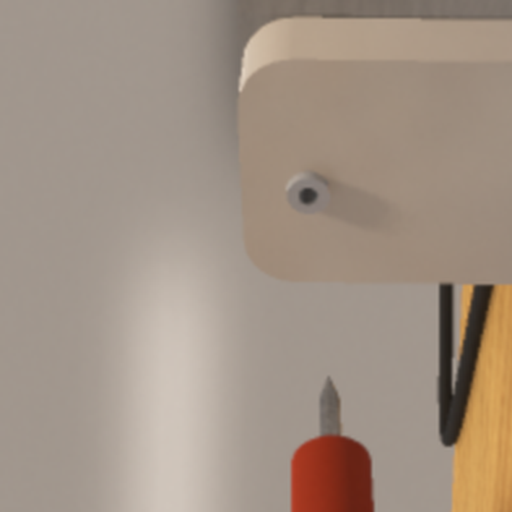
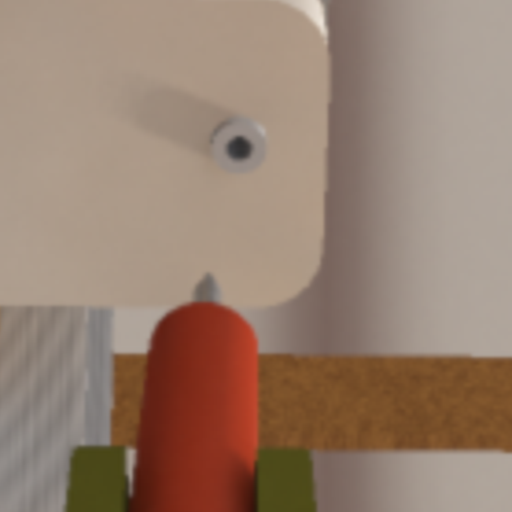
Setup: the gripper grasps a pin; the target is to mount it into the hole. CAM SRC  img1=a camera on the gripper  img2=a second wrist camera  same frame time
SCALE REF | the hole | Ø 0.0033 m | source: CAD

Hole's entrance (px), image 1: (308, 196)
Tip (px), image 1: (328, 377)
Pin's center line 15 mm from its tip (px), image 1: (331, 456)
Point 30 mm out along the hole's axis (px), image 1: (303, 314)
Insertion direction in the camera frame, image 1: [0.00, -0.65, 0.76]
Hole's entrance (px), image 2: (239, 148)
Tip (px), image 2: (209, 273)
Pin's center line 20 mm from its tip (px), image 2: (202, 370)
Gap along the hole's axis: 39 mm
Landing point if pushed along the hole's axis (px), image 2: (208, 121)
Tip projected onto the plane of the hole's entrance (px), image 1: (332, 215)
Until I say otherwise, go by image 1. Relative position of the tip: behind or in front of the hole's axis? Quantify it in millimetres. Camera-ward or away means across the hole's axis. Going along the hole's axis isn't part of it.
4 mm behind
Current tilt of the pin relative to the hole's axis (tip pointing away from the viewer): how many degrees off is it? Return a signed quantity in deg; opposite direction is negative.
-1
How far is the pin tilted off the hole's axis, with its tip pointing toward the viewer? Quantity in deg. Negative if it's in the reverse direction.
+1
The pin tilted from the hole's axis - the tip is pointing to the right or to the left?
Left
